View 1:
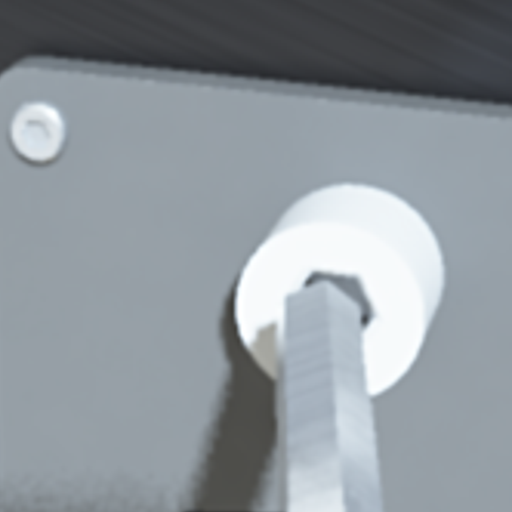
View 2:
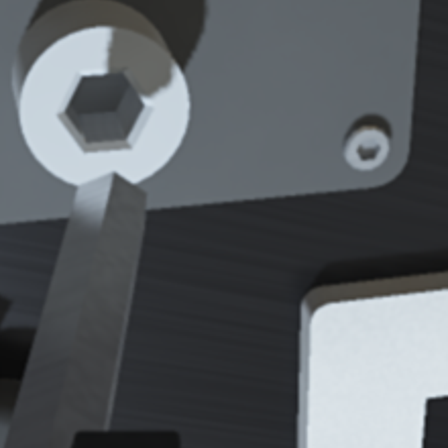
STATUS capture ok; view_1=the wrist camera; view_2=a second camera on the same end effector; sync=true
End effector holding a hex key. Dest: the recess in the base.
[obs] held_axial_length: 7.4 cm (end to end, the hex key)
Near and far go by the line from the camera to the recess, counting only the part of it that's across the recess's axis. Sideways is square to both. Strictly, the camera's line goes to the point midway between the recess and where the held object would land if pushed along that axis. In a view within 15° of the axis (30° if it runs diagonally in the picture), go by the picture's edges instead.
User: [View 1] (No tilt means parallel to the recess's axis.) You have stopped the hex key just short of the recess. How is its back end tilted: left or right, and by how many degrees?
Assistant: Right, 12°
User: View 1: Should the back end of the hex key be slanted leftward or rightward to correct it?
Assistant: It should be slanted leftward.
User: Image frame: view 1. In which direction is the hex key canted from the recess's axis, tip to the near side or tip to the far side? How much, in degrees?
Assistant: Far side, 7°
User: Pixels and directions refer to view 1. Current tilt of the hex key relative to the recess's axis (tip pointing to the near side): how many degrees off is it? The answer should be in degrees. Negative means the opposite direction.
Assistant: -7
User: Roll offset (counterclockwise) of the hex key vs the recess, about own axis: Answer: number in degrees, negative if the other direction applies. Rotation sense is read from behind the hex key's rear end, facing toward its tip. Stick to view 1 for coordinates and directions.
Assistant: 23
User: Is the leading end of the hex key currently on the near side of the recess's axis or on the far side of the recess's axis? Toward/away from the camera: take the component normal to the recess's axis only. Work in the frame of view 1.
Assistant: Near side
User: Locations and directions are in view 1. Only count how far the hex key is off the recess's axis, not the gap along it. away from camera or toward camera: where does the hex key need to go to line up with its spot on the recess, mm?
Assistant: away from camera, 5 mm
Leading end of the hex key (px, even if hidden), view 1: (317, 319)
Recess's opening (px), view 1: (329, 314)
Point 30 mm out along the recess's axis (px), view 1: (241, 468)
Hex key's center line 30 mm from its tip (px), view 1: (327, 487)
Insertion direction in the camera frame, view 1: [0.32, -0.54, 0.78]
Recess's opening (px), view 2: (105, 110)
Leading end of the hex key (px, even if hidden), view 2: (112, 204)
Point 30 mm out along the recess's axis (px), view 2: (158, 248)
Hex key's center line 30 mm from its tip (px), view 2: (68, 393)
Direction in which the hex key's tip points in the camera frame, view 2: [0.00, -0.56, 0.83]
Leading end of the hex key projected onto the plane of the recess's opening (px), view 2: (96, 155)
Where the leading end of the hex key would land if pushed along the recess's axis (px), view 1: (347, 267)
